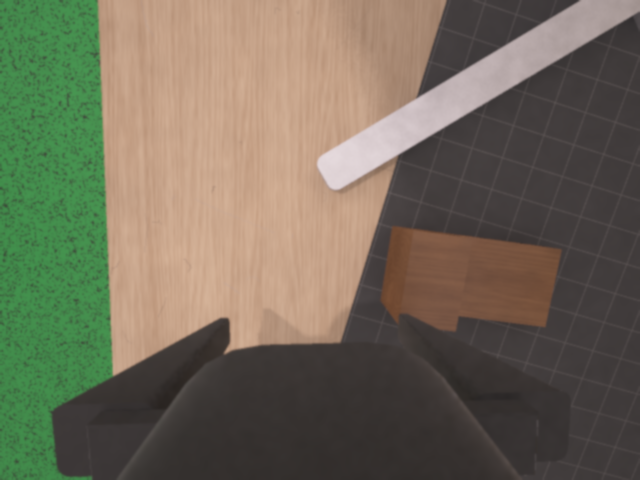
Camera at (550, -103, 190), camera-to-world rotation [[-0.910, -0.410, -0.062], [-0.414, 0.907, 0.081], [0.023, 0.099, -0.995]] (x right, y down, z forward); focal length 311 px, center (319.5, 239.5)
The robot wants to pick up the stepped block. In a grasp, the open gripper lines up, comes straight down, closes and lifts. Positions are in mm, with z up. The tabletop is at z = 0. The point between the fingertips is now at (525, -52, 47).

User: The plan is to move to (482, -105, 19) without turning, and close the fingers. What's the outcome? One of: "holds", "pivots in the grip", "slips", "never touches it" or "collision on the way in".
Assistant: holds

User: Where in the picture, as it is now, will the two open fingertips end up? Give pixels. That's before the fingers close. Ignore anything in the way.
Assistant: (352, 257) and (493, 254)

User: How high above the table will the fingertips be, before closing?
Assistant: 19 mm
